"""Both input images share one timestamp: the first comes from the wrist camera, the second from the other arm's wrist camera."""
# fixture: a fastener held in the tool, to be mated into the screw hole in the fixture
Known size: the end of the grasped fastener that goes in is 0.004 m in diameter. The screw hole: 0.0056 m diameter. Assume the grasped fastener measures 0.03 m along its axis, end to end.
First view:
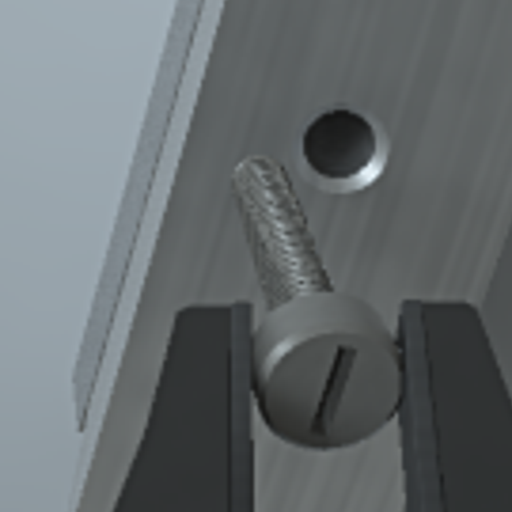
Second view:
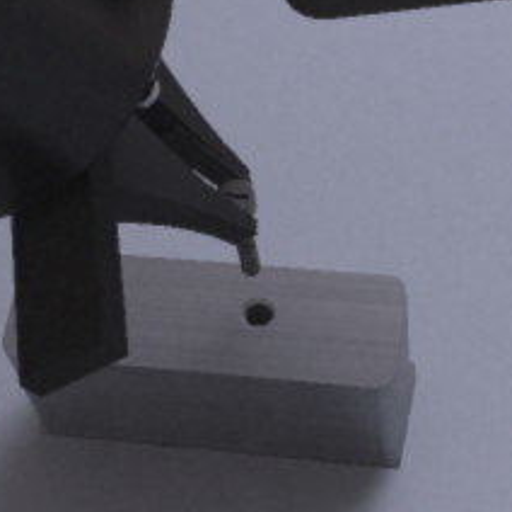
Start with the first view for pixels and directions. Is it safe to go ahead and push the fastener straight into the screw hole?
Not yet. Tilt the fastener's back end 6.0 degrees left, pivoting on its tip. Move the fastener 6.1 mm right and 1.1 mm away from the camera. Then guide it straight in.
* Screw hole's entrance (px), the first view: (340, 148)
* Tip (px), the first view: (259, 180)
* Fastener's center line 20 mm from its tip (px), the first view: (302, 304)
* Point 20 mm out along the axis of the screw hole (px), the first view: (364, 255)
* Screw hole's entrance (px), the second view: (257, 313)
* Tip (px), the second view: (251, 268)
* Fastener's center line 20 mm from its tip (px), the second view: (240, 222)
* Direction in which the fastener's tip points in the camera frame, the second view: [0.11, 0.35, 0.93]
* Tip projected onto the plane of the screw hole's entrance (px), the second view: (255, 287)
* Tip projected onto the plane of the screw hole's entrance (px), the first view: (257, 146)
